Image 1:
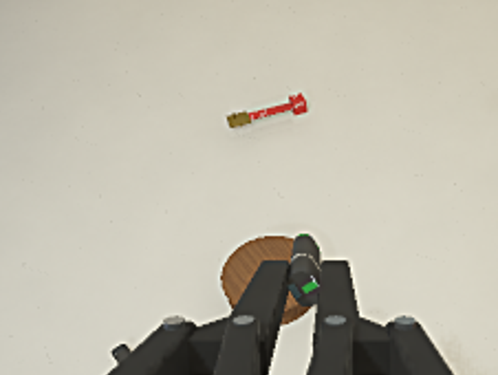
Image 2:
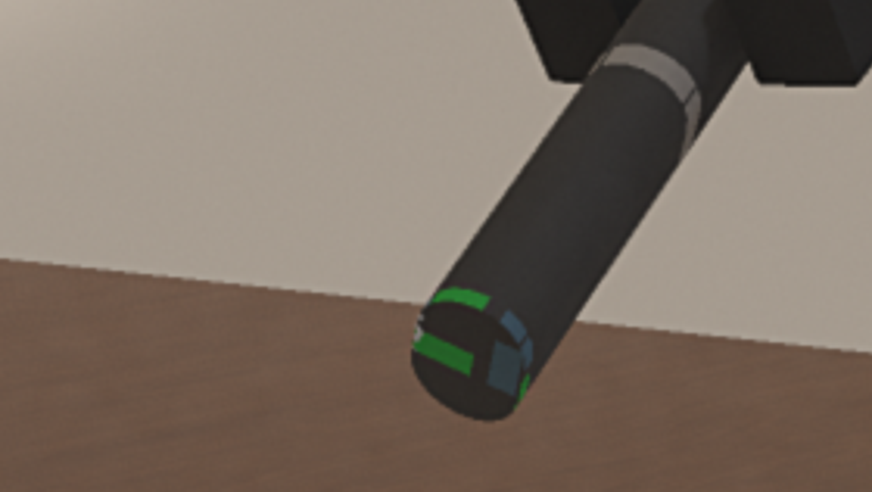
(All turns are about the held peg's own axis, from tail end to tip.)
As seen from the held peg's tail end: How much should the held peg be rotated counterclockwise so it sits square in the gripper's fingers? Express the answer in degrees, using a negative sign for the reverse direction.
-30.4
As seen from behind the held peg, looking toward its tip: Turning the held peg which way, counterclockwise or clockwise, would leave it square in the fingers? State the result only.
clockwise
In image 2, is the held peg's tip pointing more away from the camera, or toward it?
toward
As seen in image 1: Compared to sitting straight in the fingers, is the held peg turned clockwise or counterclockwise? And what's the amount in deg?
counterclockwise, 30.4°
